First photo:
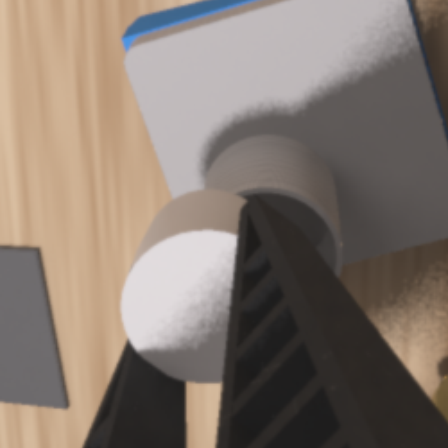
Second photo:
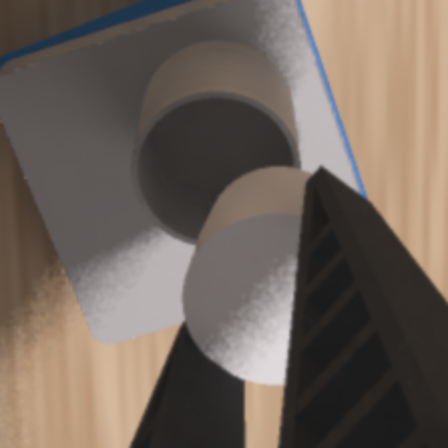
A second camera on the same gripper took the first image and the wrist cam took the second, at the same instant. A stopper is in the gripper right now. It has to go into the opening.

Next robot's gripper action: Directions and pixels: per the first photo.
Tilt the stopper's rear end 3° to the left, pivoting on its leading end. Move the stopper 12 mm to the right and 6 mm away from the viewer. Then push it straight in.
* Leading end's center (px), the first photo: (209, 248)
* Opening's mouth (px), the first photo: (267, 256)
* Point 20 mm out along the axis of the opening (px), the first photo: (265, 306)
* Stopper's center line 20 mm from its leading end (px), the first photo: (207, 300)
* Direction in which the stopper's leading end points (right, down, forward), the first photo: [0.02, -0.26, 0.97]
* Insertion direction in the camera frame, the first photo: [0.07, -0.26, 0.96]
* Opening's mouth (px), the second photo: (216, 171)
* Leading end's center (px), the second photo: (280, 232)
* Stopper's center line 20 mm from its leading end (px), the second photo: (278, 292)
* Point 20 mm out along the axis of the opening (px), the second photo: (214, 221)
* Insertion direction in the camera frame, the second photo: [-0.03, -0.26, 0.97]
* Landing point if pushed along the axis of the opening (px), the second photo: (278, 205)
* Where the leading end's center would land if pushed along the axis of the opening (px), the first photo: (213, 223)
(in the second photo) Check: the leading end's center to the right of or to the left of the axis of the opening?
Right
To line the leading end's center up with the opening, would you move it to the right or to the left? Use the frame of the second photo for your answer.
Left
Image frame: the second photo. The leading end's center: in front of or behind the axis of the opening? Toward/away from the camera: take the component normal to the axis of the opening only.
Behind
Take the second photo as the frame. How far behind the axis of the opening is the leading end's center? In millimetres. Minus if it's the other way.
7
